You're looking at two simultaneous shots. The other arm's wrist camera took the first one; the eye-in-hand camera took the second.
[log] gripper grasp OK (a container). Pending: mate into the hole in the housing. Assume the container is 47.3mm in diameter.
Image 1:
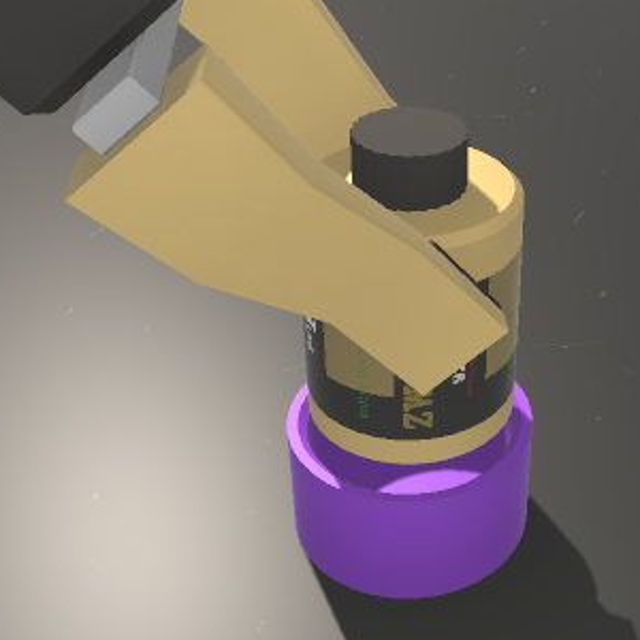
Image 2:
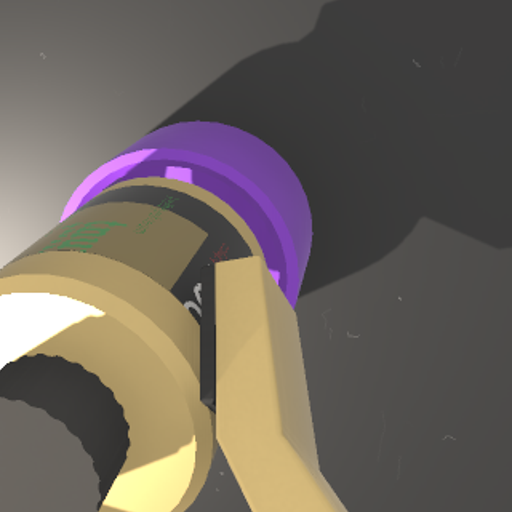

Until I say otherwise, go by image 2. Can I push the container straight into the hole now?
Yes. It's lined up and straight, so slide it straight in.
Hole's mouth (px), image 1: (410, 416)
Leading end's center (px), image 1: (412, 401)
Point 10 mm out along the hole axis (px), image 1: (410, 382)
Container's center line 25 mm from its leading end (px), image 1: (411, 313)
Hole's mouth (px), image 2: (170, 271)
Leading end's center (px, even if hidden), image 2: (163, 277)
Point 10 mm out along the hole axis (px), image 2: (157, 289)
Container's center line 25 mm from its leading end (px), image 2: (126, 327)
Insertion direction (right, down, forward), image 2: [0.35, -0.36, 0.87]
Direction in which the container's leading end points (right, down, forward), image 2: [0.35, -0.36, 0.87]
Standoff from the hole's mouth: 4.1 mm
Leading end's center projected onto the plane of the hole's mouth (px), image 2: (168, 270)
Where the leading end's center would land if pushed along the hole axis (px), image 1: (412, 415)
